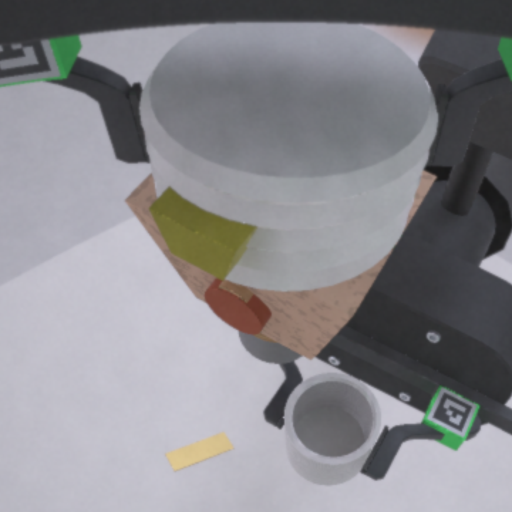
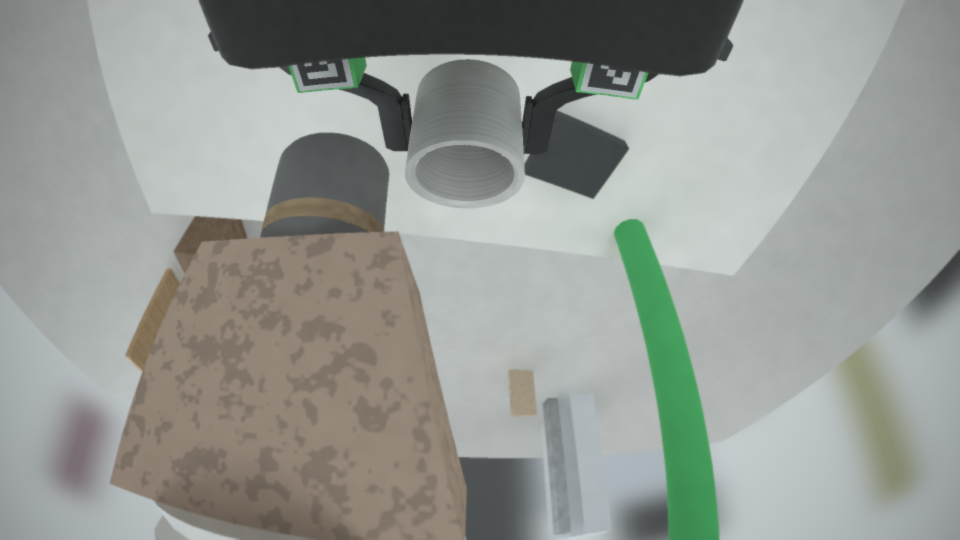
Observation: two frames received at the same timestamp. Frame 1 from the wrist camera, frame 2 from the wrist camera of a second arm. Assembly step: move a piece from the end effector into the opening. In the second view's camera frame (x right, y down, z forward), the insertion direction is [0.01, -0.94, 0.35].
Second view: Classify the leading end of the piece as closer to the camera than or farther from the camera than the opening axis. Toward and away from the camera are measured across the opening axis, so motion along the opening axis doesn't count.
closer
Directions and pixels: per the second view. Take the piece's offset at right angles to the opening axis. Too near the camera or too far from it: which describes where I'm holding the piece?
Too near the camera.
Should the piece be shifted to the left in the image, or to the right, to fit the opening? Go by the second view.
It should be shifted to the right.
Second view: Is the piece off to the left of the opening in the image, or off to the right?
It's off to the left.
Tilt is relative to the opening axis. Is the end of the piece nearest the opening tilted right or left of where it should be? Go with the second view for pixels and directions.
left
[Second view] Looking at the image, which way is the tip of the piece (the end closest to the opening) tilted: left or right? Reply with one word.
left
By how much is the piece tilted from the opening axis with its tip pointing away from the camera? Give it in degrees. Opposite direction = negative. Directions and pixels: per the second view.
1.5
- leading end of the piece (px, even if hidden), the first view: (277, 329)
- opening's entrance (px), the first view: (333, 417)
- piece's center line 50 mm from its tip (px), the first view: (281, 239)
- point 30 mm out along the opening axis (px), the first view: (339, 380)
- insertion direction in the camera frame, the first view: [-0.01, 0.47, 0.88]
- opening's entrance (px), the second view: (464, 178)
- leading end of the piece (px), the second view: (334, 167)
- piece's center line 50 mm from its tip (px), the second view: (308, 390)
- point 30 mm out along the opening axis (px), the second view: (460, 285)
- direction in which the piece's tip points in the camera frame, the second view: [-0.03, -0.93, 0.36]
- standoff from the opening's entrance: 7.3 mm
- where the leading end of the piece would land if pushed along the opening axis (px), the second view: (340, 143)
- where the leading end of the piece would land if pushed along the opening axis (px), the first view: (278, 339)
